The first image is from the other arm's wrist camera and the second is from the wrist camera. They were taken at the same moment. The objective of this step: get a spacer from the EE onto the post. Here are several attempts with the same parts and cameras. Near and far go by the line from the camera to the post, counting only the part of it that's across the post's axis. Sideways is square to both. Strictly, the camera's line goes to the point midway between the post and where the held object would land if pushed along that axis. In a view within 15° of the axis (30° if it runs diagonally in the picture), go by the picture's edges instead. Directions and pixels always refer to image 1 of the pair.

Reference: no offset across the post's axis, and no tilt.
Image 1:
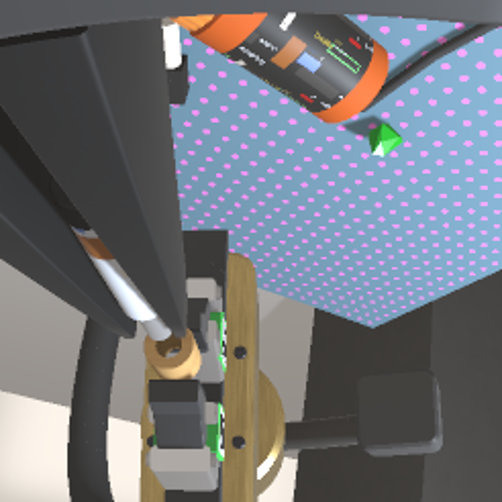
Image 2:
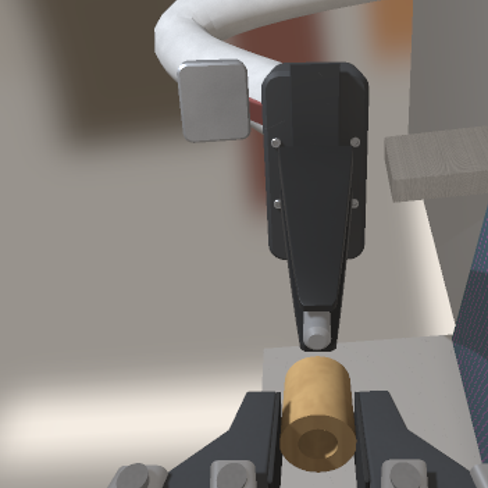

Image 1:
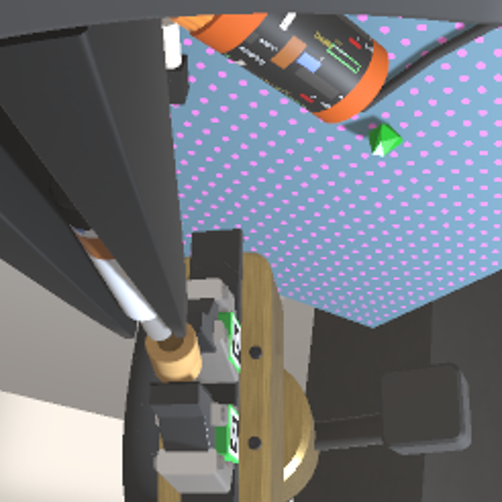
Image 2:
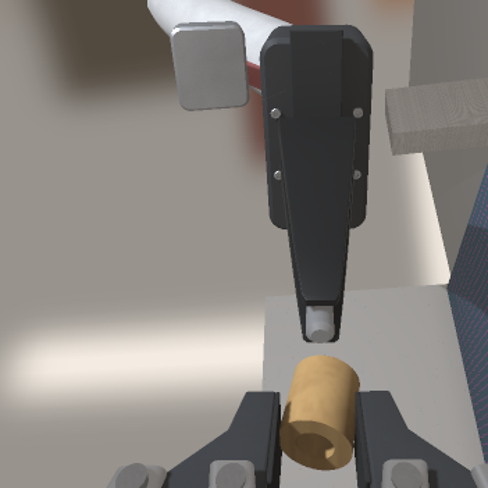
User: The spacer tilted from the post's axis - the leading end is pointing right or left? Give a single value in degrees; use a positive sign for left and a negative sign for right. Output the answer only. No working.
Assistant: -5.7
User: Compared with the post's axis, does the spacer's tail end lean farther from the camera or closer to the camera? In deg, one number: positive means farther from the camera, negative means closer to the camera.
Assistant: -9.3
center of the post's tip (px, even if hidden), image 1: (160, 329)

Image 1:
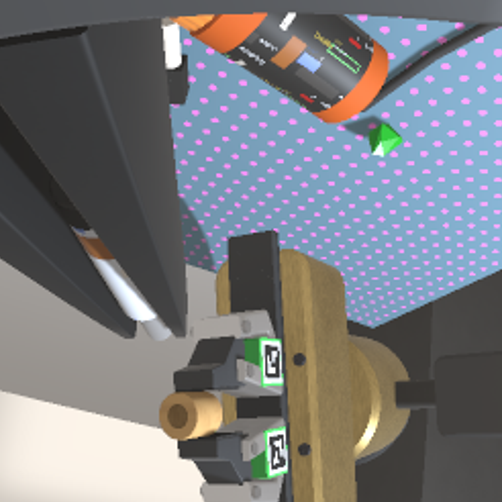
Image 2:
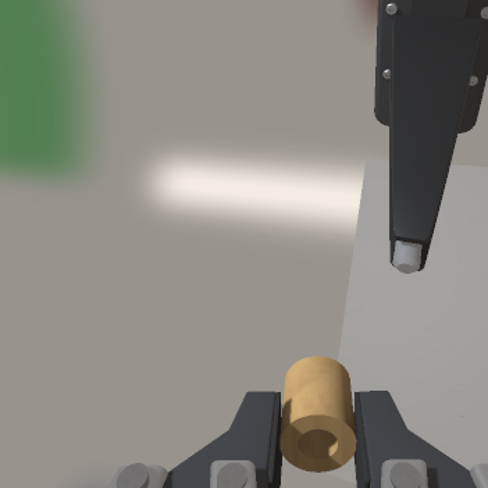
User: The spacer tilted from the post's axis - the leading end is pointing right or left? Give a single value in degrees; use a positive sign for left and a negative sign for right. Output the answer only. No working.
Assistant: 24.6
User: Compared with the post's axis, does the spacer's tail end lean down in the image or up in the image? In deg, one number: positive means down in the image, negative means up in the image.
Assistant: -14.9
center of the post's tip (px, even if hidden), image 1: (160, 329)

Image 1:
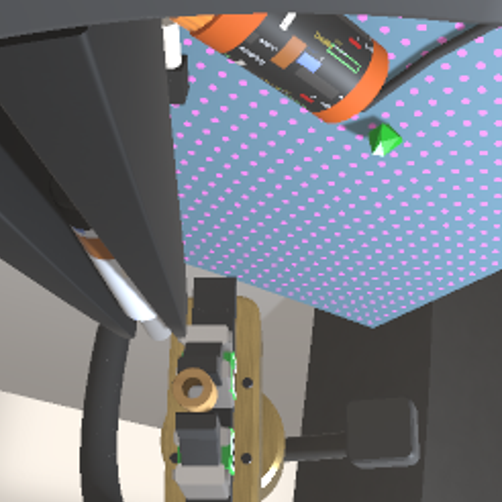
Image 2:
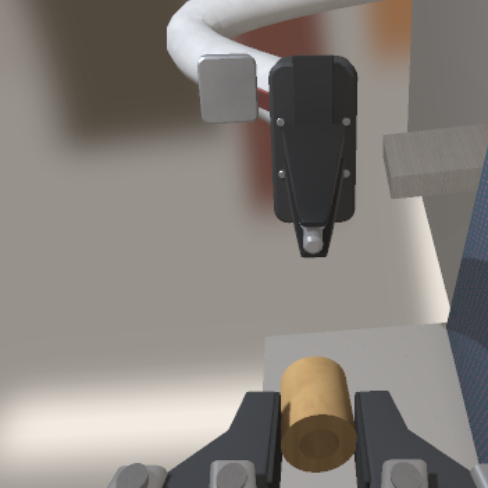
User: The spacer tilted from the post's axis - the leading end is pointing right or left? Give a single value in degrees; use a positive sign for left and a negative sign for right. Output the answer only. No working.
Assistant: 2.4
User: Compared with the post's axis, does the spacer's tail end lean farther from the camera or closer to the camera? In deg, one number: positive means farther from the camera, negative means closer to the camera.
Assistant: 3.9
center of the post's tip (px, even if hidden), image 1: (160, 329)
